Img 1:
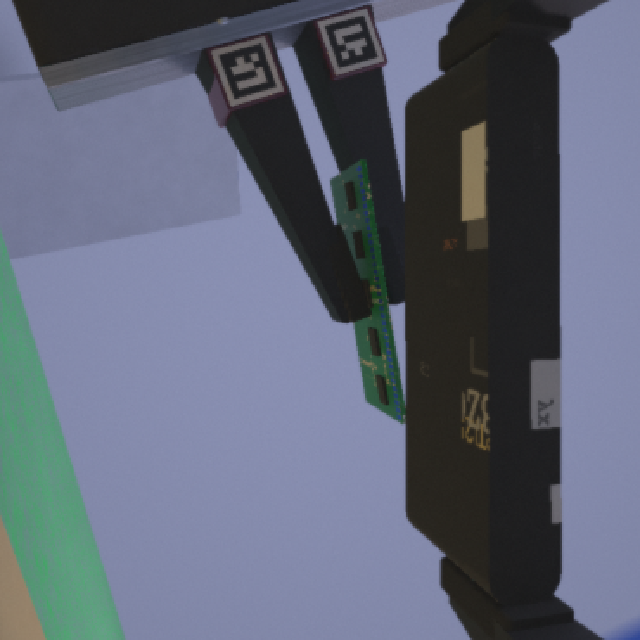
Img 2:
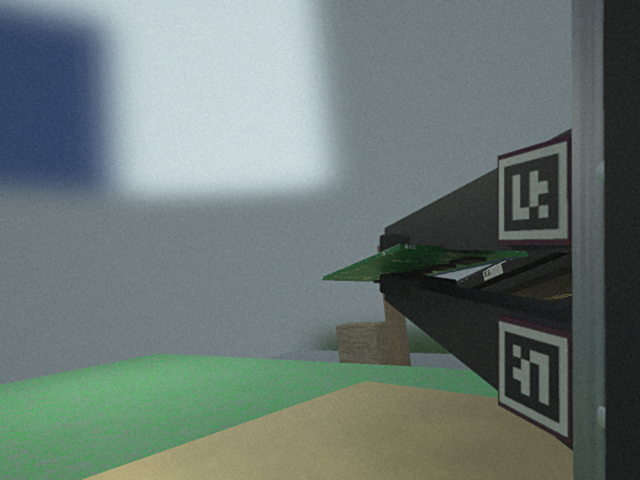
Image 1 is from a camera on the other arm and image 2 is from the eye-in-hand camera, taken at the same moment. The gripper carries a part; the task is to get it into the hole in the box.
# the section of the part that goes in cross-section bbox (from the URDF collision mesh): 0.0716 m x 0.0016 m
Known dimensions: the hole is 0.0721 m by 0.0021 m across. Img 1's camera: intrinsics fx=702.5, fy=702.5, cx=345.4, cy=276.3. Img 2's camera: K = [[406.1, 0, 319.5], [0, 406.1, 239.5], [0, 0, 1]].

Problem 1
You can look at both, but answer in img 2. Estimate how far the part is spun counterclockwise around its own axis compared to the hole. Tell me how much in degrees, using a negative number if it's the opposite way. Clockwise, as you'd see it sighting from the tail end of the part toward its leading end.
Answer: -9
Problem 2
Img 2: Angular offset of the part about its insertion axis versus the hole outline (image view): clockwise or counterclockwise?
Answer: clockwise
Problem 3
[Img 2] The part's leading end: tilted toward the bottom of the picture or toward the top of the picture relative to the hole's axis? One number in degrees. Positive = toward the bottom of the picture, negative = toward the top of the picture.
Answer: 3
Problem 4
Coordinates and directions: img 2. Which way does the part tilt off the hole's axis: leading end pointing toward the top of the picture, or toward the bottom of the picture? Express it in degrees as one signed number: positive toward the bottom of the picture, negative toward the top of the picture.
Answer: 3
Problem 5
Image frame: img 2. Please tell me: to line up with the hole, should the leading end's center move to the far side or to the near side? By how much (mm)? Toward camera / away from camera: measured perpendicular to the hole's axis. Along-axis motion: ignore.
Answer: 0.0 mm
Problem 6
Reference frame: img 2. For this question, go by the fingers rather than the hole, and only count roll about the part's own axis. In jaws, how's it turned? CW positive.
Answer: -11°
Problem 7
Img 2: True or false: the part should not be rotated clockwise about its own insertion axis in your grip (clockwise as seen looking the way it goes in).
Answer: False
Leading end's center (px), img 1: [384, 292]
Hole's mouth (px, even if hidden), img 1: [428, 294]
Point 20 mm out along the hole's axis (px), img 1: [397, 293]
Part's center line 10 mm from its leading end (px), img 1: [373, 292]
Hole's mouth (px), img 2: [523, 269]
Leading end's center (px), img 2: [452, 270]
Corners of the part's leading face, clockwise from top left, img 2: [406, 278], [523, 251], [524, 257], [406, 282]
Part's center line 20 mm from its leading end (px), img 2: [399, 268]
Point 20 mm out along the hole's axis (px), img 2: [476, 269]
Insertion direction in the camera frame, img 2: [0.96, 0.01, 0.27]
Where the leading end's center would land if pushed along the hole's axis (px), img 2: [523, 269]
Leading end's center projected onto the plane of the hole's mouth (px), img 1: [428, 294]
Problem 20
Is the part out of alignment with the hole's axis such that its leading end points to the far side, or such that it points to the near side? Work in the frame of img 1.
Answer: Near side
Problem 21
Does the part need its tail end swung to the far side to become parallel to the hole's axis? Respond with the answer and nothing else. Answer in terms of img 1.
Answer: No
